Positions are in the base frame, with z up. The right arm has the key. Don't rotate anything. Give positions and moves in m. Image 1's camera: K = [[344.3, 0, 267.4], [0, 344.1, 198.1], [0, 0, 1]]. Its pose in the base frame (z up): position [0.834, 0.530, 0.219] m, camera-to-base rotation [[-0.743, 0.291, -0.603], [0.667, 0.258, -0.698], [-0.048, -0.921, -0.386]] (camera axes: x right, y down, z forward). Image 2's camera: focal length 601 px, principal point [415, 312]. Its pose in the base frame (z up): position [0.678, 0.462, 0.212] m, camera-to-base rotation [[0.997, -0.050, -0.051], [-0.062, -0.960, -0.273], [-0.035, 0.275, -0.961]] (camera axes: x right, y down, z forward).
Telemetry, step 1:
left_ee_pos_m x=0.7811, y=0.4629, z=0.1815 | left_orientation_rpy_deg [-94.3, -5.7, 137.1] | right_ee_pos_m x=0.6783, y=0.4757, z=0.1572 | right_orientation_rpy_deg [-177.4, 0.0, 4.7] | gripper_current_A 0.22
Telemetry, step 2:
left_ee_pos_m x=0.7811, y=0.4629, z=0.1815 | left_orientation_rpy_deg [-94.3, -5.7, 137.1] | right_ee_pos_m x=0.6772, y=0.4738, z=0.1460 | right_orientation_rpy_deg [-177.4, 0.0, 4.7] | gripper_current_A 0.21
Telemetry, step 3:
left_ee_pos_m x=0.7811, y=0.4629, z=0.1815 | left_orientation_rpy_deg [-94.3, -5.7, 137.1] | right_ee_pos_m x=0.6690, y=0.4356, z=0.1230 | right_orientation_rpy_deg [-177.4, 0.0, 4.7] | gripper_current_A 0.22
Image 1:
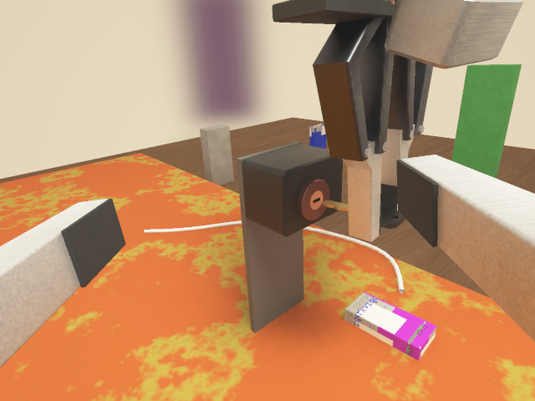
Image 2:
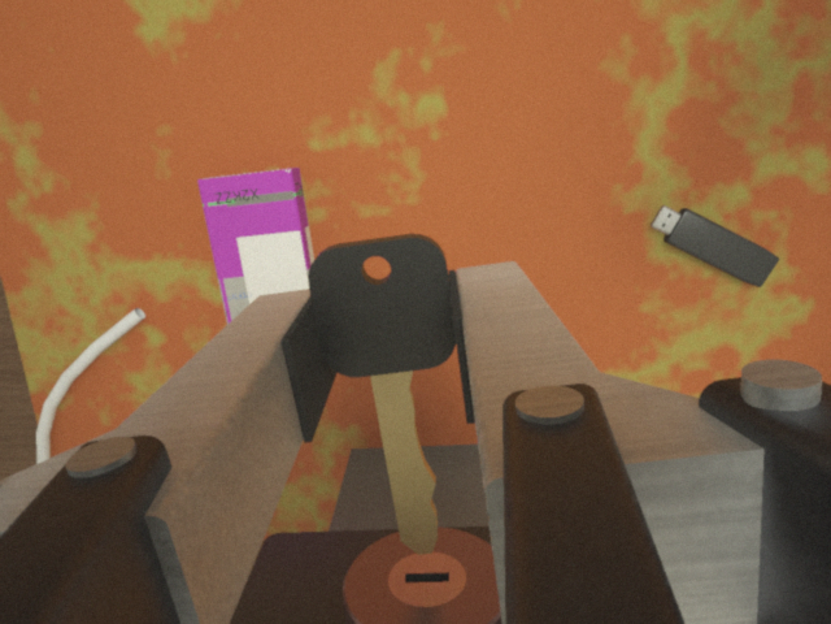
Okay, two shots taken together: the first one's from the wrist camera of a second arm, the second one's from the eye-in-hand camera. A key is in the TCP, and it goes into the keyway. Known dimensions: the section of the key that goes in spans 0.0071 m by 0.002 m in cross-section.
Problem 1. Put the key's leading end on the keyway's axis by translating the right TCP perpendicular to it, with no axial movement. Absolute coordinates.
x=0.6690, y=0.4356, z=0.1230
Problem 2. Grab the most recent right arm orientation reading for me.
[-177.4, 0.0, 4.7]
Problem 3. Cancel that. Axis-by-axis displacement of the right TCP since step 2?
x=-0.0082, y=-0.0382, z=-0.0230
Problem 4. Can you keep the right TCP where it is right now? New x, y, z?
x=0.6690, y=0.4356, z=0.1230
